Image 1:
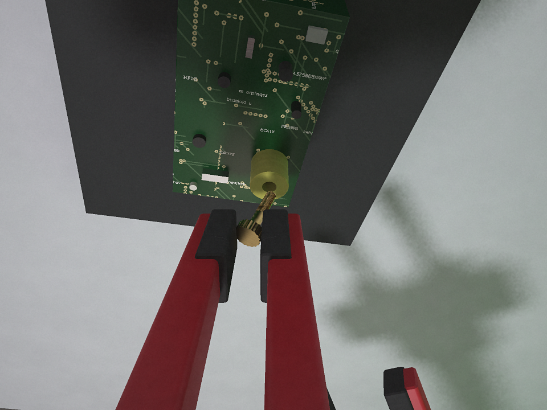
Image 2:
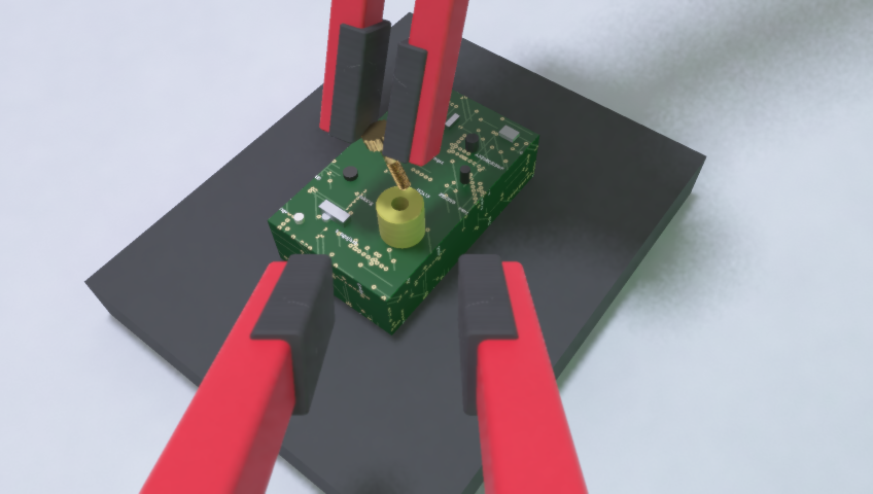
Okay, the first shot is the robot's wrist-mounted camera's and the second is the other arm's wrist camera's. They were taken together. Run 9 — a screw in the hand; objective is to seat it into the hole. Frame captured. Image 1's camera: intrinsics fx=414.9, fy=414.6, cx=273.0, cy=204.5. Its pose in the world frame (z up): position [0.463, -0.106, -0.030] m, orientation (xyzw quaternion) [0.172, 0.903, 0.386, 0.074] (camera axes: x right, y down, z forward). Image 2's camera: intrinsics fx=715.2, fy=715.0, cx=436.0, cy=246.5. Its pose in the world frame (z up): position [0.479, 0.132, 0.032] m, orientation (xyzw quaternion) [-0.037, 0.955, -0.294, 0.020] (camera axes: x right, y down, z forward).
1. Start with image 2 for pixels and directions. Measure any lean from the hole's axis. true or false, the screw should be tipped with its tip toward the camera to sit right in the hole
false

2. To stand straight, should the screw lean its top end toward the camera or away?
toward

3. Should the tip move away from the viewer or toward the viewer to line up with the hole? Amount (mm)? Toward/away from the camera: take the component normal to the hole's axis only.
toward, 1.5 mm

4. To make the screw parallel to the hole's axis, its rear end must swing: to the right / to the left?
right

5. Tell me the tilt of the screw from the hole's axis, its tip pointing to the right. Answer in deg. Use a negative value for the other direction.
18
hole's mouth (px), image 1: (269, 187)
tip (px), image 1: (271, 194)
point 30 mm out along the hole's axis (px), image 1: (268, 248)
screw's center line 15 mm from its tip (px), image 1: (255, 222)
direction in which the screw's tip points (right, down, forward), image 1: [0.37, -0.66, 0.65]
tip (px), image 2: (404, 186)
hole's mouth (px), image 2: (400, 203)
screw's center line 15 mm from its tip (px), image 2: (386, 149)
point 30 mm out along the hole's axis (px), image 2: (393, 137)
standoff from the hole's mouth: 6.6 mm
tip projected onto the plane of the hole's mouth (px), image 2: (405, 199)
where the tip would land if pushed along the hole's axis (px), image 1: (271, 182)
